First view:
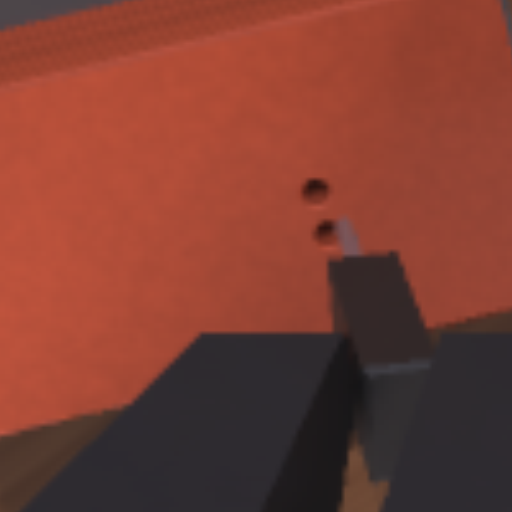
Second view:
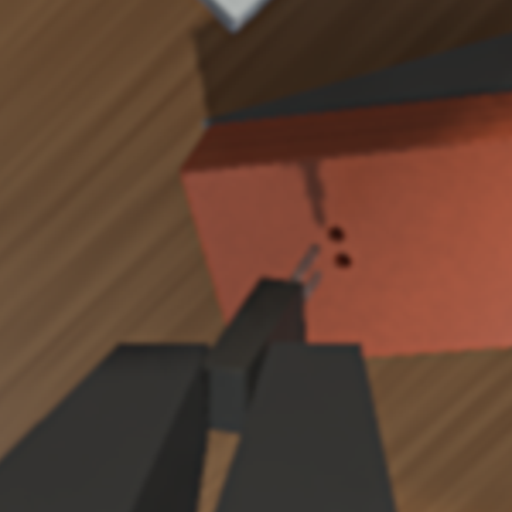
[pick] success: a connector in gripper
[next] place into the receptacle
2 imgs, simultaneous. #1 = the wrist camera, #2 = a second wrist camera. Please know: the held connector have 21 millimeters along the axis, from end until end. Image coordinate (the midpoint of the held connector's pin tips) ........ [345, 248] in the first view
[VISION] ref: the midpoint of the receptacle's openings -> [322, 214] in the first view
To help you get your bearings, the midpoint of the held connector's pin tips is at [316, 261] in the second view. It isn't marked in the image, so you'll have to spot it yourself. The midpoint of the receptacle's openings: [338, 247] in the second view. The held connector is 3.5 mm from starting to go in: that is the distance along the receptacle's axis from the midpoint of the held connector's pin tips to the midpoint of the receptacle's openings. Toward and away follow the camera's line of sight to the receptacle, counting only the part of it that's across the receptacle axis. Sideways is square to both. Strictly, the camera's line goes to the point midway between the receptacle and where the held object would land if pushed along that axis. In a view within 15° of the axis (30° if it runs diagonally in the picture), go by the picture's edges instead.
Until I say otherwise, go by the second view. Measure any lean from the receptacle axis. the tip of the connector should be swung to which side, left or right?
left
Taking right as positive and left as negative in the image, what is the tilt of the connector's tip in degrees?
5°
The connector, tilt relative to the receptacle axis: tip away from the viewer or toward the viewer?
Toward
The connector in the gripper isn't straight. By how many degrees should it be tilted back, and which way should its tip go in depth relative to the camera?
3°, tip away from the camera
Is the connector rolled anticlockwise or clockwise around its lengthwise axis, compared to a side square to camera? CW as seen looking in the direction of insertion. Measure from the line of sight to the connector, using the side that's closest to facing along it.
Anticlockwise
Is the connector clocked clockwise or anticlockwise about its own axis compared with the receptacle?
Clockwise
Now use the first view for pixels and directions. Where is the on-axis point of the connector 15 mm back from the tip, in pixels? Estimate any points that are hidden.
[387, 371]
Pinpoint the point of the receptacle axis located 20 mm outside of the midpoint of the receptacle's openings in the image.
[335, 386]
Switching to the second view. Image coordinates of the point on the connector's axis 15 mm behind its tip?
[252, 360]
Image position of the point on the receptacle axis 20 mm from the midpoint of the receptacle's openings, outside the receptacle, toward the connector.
[280, 377]
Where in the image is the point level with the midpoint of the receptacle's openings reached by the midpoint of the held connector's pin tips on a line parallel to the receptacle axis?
[325, 241]
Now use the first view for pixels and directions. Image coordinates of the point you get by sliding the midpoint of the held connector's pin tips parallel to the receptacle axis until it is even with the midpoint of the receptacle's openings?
[343, 221]
